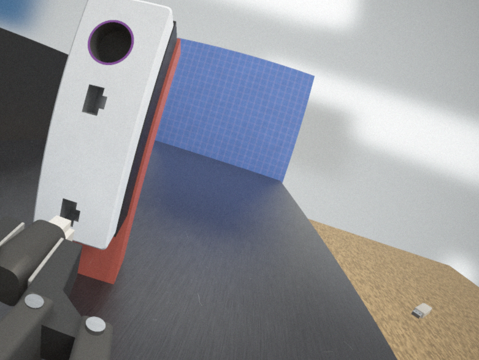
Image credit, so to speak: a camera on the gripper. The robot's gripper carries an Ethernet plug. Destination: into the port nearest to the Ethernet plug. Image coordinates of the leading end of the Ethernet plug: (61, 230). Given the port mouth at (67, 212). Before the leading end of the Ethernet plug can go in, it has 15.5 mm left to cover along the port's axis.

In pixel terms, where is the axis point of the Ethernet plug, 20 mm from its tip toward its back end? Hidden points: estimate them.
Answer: (41, 250)
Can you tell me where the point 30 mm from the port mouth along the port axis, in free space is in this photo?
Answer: (39, 237)
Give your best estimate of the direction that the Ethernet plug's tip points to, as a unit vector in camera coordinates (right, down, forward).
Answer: [-0.03, -0.18, 0.98]
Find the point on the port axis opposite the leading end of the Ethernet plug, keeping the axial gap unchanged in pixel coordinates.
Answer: (54, 224)
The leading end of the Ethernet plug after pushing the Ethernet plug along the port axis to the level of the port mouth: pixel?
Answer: (73, 218)
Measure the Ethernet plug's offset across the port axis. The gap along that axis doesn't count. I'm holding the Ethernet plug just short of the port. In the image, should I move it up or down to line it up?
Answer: up
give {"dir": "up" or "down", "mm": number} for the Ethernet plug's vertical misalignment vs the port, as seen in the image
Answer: {"dir": "down", "mm": 2.7}
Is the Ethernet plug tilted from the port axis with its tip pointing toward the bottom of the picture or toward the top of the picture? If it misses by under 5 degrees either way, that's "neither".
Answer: neither
